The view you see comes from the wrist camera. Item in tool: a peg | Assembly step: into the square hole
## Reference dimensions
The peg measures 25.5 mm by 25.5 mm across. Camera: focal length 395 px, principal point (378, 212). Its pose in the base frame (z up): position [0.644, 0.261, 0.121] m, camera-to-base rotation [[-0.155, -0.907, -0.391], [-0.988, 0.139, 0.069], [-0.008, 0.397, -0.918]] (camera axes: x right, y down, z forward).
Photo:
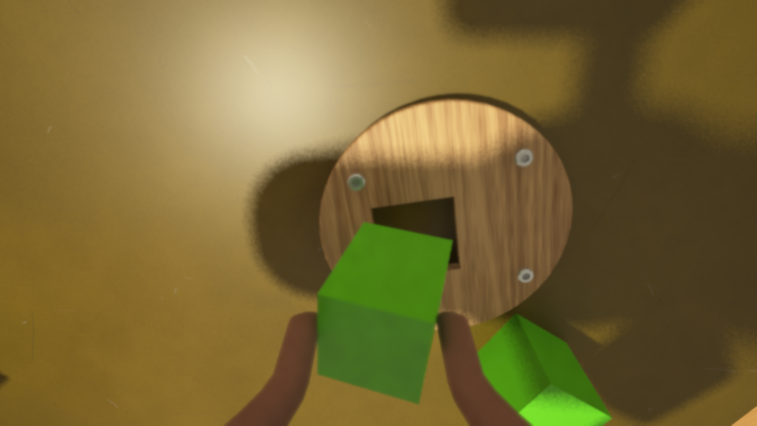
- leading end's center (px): (402, 267)
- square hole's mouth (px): (416, 239)
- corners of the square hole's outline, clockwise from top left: (370, 208), (454, 196), (460, 268), (383, 279)
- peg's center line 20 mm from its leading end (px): (385, 312)
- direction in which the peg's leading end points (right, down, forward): [0.27, -0.44, 0.85]
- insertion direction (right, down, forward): [0.01, -0.40, 0.92]
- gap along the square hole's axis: 10.7 mm
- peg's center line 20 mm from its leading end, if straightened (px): (406, 309)
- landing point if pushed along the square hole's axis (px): (400, 250)

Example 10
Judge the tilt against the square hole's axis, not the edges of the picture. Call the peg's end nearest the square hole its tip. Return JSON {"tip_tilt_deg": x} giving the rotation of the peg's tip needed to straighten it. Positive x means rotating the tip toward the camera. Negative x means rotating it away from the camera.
{"tip_tilt_deg": -2}

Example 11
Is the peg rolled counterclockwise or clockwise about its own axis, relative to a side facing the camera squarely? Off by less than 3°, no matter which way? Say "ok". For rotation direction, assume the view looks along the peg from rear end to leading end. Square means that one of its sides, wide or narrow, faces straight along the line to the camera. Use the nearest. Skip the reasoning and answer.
counterclockwise

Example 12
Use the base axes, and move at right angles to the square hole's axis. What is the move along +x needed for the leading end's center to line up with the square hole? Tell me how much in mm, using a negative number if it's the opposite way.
+3.0

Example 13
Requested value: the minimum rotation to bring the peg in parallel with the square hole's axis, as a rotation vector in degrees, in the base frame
[16, 2, 0]

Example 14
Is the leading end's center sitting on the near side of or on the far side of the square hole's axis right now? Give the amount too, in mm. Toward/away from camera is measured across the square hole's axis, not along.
far side, 3.1 mm

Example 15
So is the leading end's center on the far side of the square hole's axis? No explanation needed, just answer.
yes

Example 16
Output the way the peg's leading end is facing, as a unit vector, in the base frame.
[0.03, -0.27, -0.96]

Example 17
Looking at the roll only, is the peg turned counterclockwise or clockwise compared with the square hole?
clockwise

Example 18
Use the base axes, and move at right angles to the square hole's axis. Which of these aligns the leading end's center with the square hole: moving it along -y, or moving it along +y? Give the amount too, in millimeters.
-y, 5.5 mm

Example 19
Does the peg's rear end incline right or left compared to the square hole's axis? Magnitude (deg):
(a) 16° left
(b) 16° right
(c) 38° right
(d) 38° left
a

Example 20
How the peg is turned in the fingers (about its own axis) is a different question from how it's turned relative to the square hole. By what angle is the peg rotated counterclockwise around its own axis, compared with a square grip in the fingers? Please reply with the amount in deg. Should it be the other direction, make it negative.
-4
